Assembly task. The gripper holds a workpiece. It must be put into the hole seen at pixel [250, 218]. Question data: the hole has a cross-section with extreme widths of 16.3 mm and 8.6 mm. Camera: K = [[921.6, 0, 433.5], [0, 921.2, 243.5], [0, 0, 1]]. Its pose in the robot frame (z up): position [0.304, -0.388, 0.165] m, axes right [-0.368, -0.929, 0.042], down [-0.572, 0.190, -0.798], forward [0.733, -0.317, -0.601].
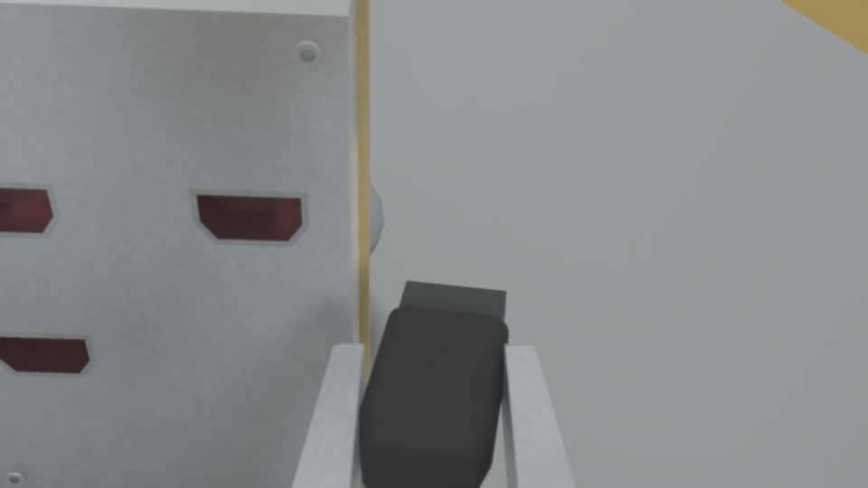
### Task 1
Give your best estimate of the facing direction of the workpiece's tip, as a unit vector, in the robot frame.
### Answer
[0.86, -0.52, 0.00]
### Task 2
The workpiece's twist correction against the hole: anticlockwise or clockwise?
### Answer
The twist correction is clockwise.
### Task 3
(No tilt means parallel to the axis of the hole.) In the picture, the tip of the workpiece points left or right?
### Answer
right
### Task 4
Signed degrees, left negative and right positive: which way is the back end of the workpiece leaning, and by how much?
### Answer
-9°
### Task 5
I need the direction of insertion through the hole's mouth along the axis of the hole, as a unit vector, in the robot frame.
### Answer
[0.93, -0.37, 0.00]
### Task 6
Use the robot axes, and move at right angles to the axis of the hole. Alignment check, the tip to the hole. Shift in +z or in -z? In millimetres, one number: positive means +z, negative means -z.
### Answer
10.1
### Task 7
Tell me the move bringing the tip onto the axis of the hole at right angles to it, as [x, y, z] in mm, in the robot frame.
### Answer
[12.2, 30.7, 10.1]
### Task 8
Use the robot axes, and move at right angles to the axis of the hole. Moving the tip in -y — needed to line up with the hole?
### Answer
no
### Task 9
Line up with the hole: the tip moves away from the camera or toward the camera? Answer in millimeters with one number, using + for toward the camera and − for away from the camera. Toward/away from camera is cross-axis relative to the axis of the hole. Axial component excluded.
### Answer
6.8
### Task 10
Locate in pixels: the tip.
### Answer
[456, 304]
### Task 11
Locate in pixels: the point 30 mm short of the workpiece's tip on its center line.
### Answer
[423, 447]
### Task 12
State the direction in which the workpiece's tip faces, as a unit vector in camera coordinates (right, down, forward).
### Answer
[0.16, -0.59, 0.79]
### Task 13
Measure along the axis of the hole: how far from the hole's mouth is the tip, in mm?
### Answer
7.5 mm
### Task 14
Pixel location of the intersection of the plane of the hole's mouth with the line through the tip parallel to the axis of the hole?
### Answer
[455, 275]
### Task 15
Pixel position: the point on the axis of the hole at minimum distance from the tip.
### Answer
[243, 247]
